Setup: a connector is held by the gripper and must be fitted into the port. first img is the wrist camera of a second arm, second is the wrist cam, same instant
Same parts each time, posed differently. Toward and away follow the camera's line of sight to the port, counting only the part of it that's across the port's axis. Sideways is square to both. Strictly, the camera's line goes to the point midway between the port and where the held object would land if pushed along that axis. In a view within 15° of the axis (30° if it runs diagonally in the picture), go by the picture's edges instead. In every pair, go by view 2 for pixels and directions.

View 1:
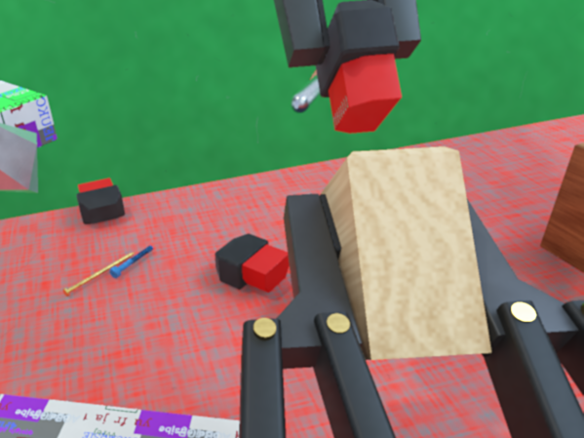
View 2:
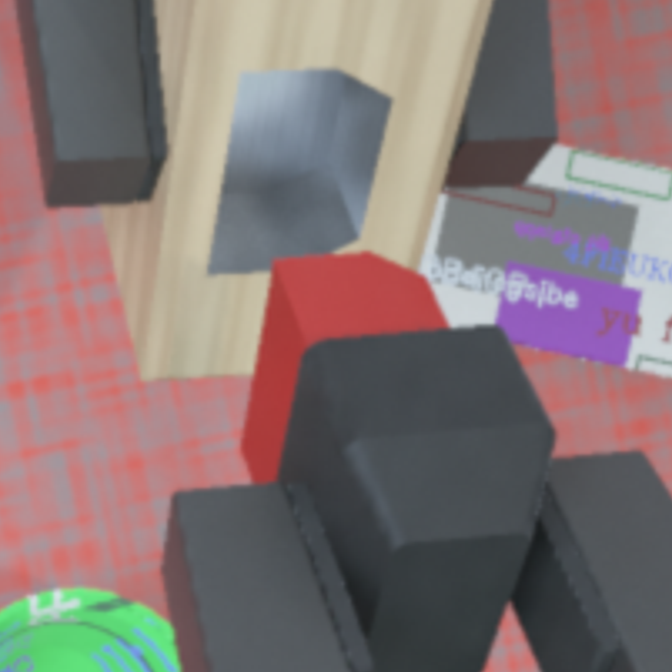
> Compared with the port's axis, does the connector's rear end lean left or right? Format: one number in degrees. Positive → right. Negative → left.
+2

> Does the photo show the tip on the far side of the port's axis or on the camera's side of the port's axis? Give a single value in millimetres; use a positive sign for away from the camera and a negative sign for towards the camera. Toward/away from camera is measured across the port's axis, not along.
+3.8

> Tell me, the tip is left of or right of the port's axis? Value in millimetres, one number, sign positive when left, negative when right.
+2.3

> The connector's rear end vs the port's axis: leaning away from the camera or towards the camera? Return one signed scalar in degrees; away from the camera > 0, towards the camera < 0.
+1

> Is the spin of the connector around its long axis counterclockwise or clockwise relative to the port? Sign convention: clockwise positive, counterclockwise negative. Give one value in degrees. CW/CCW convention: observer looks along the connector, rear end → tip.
-1
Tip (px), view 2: (331, 349)

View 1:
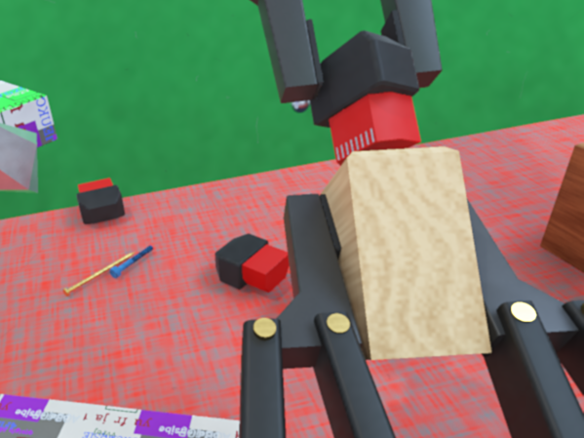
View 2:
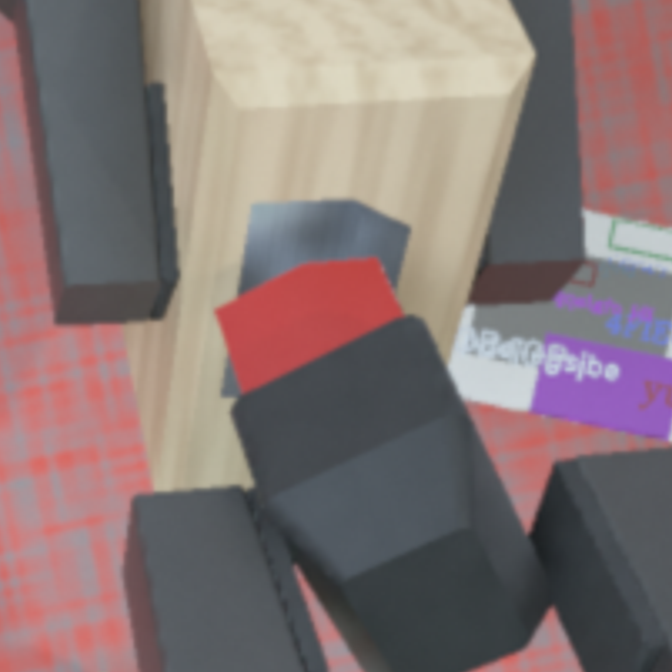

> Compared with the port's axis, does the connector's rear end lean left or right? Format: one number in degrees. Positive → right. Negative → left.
+3

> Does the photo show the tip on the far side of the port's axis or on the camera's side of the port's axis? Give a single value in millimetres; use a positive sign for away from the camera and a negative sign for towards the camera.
+0.2

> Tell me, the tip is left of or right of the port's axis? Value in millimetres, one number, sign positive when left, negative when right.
0.0

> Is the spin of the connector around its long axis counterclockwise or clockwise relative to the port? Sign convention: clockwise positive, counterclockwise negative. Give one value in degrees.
-30
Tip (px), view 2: (330, 349)
